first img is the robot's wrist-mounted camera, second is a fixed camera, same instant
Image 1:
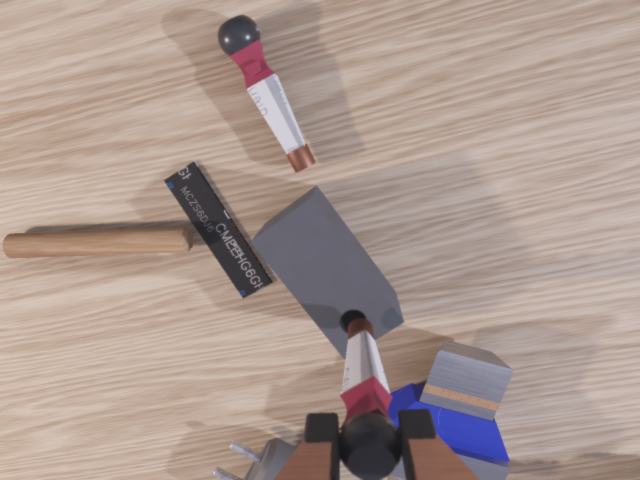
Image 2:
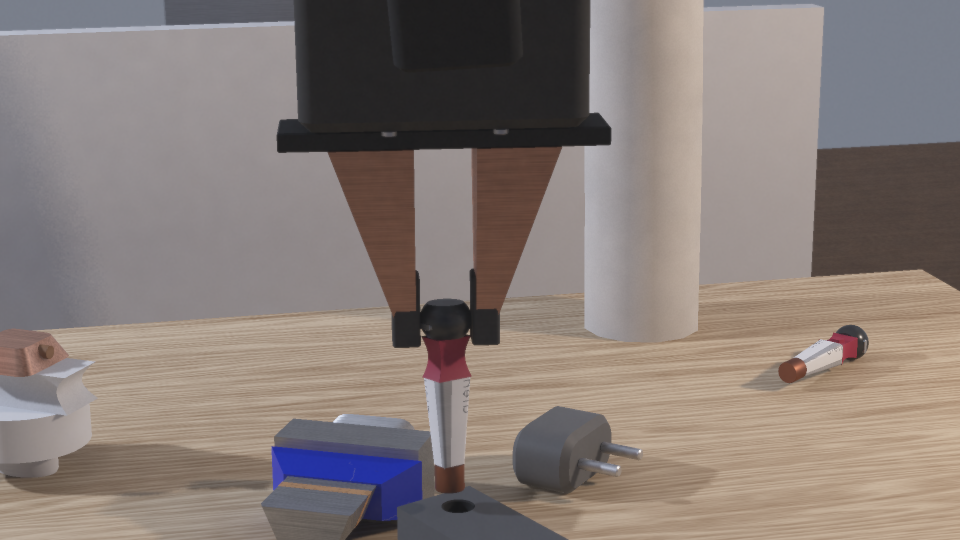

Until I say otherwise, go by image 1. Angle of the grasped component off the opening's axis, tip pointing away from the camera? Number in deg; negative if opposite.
-5
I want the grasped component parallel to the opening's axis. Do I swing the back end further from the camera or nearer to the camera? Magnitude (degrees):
Nearer, 5°
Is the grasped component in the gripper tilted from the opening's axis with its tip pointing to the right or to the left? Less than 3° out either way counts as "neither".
neither
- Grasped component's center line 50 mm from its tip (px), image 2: [446, 339]
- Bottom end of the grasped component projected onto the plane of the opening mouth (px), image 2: [450, 506]
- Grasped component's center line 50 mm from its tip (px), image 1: [368, 426]
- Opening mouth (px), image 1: [353, 322]
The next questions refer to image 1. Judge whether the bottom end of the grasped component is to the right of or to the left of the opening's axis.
Right
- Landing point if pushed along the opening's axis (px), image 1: [360, 321]
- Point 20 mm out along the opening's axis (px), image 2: [457, 449]
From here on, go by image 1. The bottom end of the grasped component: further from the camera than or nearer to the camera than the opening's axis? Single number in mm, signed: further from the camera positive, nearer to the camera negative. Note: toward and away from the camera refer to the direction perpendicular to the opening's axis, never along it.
-0.1
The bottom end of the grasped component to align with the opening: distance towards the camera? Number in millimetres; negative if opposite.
-0.1
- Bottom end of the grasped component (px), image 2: [450, 489]
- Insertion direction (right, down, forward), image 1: [0.06, -0.26, 0.96]
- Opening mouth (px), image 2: [458, 506]
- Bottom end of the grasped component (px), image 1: [360, 328]
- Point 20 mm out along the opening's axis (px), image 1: [354, 347]
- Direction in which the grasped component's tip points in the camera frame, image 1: [0.04, -0.35, 0.93]
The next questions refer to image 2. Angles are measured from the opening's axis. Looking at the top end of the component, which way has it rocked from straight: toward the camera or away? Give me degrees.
Away from the camera, 5°
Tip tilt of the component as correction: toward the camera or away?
As correction, the tip should be tilted 5° away from the camera.
